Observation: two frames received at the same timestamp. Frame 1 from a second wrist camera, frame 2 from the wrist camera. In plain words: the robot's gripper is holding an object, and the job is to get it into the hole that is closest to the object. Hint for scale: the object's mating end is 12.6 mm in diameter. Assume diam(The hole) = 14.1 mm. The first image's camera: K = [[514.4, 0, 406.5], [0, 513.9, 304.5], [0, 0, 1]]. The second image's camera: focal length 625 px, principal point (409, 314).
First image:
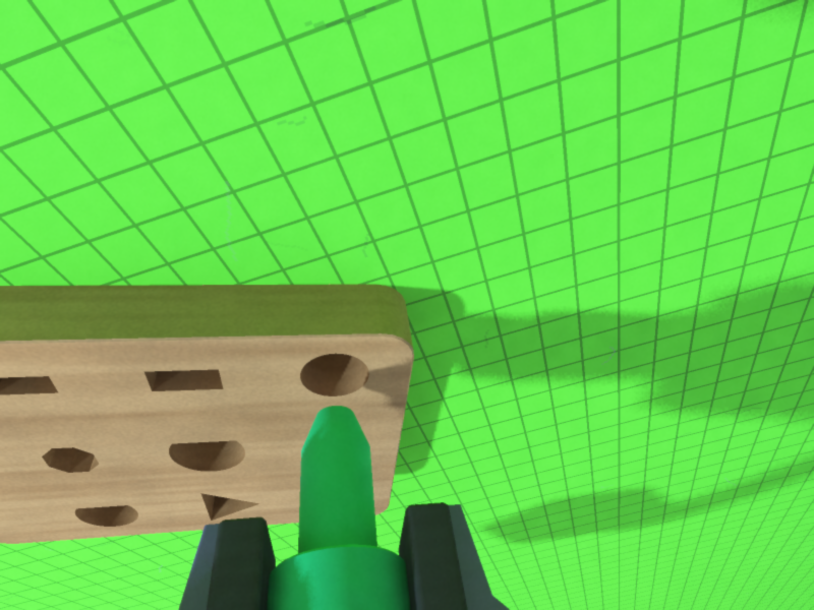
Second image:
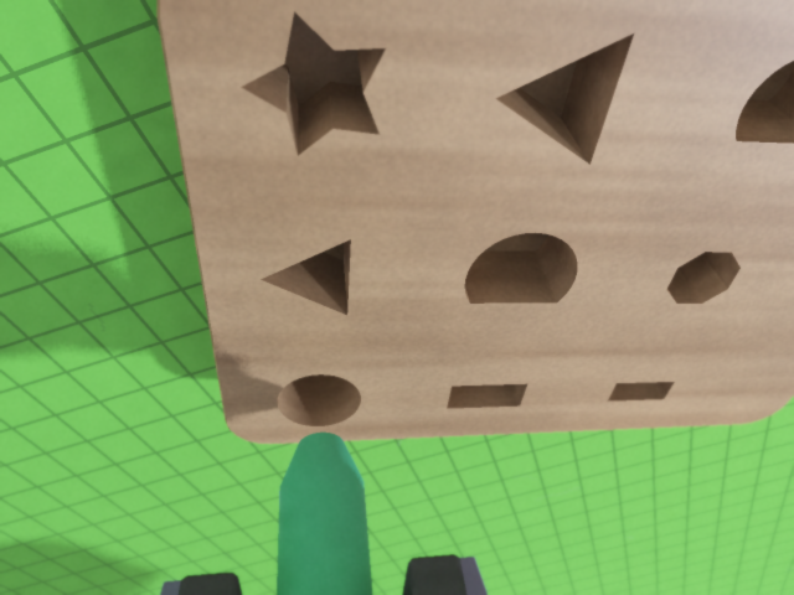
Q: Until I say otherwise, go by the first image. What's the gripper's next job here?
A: Shift the object 1 mm toward the viewer. Then push it straight in.
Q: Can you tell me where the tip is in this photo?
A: (335, 416)
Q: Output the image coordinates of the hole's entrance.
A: (334, 375)
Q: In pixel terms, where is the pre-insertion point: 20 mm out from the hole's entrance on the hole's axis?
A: (337, 464)
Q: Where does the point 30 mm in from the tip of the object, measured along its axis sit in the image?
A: (338, 582)
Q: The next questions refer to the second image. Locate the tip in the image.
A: (321, 445)
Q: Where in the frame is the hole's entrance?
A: (319, 401)
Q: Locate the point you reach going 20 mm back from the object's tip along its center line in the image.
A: (324, 569)
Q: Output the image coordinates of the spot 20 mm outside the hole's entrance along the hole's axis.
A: (321, 509)
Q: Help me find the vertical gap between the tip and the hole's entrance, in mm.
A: 9 mm
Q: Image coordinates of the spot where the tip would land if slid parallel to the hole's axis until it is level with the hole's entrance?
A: (320, 399)
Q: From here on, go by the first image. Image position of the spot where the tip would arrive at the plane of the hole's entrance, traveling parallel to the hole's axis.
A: (334, 378)
